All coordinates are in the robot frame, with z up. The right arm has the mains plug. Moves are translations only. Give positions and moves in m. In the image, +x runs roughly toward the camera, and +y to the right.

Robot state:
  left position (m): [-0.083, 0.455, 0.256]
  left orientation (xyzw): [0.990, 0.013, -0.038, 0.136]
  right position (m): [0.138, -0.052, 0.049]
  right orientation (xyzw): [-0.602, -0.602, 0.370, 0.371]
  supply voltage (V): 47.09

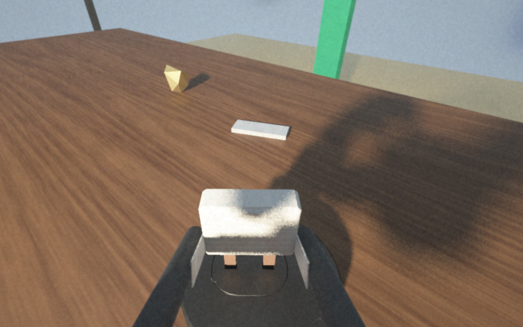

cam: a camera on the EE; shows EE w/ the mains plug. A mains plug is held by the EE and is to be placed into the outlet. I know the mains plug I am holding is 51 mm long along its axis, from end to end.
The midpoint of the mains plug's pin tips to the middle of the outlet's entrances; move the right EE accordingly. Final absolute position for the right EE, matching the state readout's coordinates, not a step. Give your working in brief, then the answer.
Now at [0.138, -0.052, 0.049]
Move by [0.000, 0.000, -0.004]
x: 0.138 + 0.000 = 0.138
y: -0.052 + 0.000 = -0.052
z: 0.049 - 0.004 = 0.045
Answer: [0.138, -0.052, 0.045]
